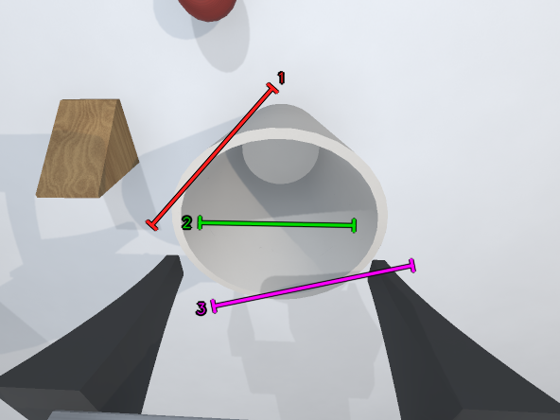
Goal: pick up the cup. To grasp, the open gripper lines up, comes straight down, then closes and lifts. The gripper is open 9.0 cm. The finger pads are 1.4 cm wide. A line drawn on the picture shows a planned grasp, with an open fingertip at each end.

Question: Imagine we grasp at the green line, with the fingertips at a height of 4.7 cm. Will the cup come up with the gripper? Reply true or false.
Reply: true
